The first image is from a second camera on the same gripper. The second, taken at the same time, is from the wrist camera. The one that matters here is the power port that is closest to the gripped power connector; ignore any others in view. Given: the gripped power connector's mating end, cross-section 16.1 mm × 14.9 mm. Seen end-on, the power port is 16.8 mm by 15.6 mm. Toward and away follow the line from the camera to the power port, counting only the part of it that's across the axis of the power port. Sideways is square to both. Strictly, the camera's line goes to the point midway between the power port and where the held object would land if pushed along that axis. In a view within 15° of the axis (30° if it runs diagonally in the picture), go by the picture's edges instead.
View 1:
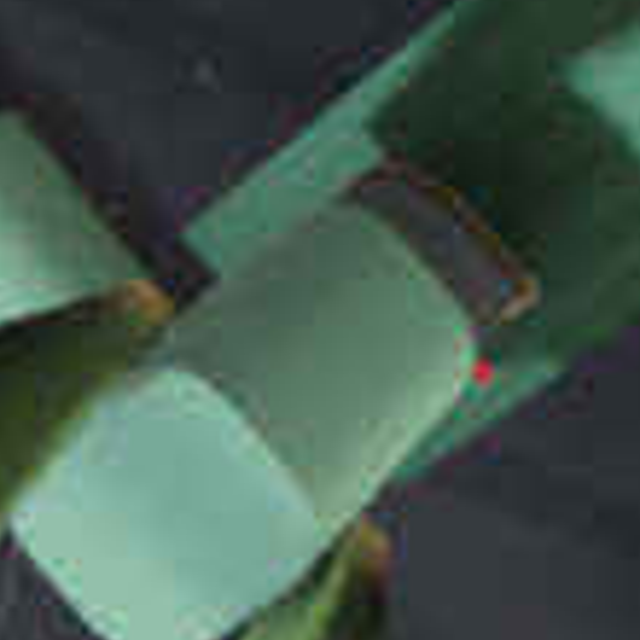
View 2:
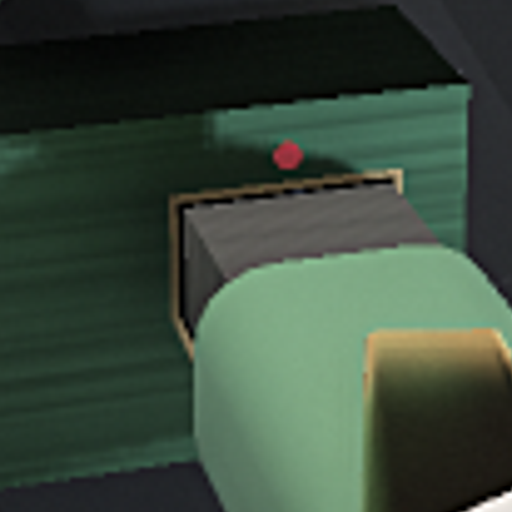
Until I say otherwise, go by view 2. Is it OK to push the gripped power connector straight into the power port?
Yes. It's lined up and straight, so slide it straight in.
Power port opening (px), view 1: (400, 272)
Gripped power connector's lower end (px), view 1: (399, 273)
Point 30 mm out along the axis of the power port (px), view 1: (249, 426)
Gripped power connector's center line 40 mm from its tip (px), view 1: (187, 488)
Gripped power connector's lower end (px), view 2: (288, 284)
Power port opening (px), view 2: (287, 283)
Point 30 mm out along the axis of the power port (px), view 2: (416, 484)
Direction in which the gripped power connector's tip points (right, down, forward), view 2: [-0.28, -0.36, 0.89]
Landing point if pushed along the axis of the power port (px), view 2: (288, 283)
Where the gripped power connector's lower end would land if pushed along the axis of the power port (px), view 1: (399, 273)
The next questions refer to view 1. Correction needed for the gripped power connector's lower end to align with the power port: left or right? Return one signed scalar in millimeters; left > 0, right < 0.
0
